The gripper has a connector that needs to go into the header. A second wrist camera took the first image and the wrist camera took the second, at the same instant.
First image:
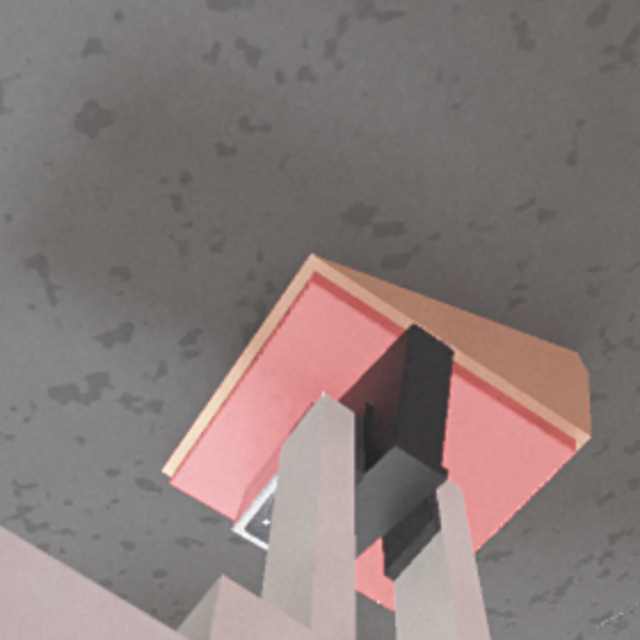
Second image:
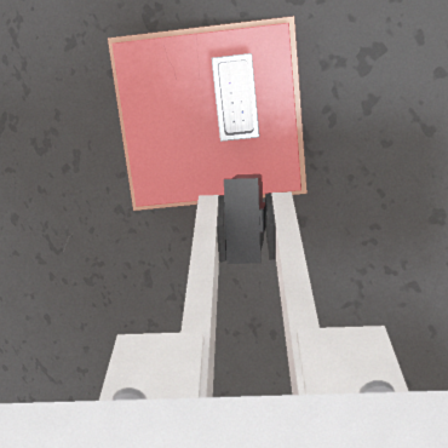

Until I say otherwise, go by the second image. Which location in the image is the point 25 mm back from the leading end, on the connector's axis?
(243, 219)

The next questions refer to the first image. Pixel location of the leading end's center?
(394, 377)

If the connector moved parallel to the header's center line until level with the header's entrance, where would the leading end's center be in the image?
(394, 373)

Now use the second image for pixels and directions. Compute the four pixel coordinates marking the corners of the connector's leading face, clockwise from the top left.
(234, 174), (262, 173), (264, 241), (237, 241)

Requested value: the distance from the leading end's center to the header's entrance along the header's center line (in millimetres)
1.2 mm

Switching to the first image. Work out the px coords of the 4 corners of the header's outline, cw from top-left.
(302, 453), (347, 479), (284, 554), (241, 530)

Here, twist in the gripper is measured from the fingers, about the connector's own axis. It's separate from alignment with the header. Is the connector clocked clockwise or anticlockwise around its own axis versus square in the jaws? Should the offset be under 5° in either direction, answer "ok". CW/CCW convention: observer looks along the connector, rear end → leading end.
ok

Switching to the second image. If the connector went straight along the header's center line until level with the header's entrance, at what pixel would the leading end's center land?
(249, 207)

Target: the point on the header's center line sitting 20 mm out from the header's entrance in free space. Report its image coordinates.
(234, 100)

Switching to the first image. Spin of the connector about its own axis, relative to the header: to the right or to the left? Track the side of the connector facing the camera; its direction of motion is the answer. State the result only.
Right

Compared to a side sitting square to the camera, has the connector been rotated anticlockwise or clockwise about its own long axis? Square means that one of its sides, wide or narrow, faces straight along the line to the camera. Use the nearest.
Clockwise

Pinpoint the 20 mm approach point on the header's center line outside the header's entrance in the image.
(272, 580)

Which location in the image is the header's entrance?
(293, 505)

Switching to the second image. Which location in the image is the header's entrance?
(235, 98)

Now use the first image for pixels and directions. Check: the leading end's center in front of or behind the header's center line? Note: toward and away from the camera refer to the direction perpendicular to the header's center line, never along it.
In front

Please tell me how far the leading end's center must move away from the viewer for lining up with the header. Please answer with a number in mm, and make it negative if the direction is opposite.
31.4

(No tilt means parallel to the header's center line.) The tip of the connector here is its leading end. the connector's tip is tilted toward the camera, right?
yes

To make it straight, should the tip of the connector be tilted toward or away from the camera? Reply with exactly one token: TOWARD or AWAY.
AWAY

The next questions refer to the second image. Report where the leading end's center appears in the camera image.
(249, 208)

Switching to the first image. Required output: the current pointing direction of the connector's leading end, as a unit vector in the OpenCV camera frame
[0.14, -0.71, 0.69]

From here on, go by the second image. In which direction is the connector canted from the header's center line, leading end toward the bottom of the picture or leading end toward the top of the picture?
Down
